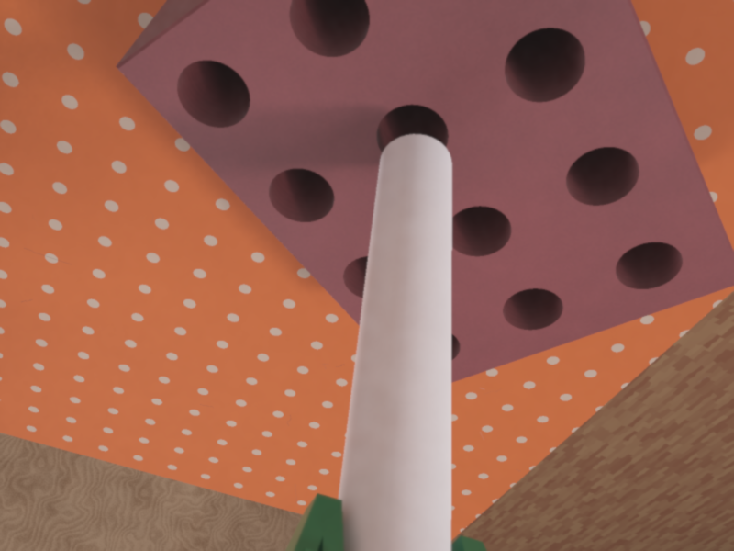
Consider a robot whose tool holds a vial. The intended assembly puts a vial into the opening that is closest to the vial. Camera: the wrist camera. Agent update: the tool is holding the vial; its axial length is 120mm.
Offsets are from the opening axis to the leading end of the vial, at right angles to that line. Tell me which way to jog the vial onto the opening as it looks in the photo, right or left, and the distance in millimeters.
Left, 1.2 millimeters
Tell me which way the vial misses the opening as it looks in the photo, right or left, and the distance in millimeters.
Right, 1.2 millimeters
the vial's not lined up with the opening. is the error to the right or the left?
to the right
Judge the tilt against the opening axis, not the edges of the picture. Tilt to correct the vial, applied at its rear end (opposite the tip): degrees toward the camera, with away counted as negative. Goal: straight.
3°
